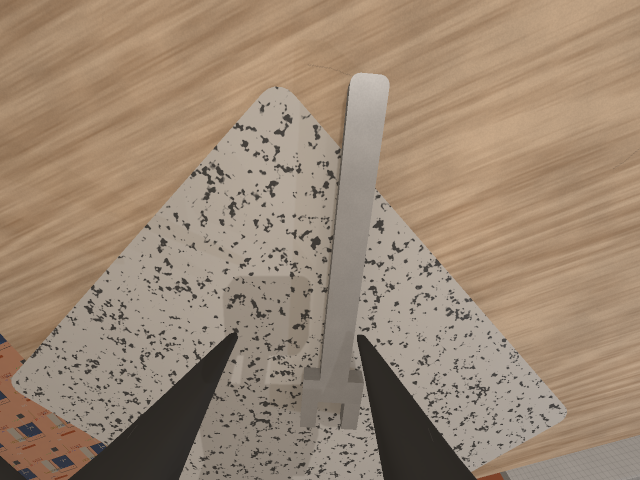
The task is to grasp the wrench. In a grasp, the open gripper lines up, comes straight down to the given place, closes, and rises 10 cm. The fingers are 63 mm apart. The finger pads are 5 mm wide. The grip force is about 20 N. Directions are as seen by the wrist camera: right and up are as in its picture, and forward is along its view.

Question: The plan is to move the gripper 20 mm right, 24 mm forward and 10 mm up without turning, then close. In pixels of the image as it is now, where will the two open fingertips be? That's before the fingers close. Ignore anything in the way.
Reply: [283, 305] and [384, 307]

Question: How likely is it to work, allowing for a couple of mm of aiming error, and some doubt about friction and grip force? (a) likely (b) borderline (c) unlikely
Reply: a

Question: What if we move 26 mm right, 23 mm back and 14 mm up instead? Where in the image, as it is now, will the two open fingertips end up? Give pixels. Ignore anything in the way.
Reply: [280, 324] and [423, 326]

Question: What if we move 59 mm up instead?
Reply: [237, 223] and [356, 225]

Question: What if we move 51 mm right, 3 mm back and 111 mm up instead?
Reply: [333, 123] and [455, 125]
